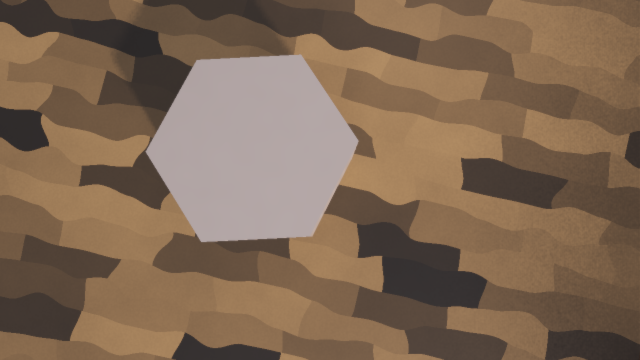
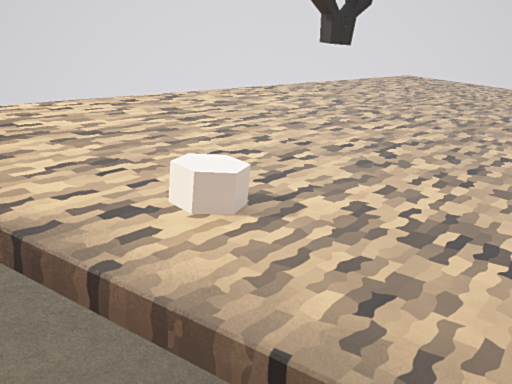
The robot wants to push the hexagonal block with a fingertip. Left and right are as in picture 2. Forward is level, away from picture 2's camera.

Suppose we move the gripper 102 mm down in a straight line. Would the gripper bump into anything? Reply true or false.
false
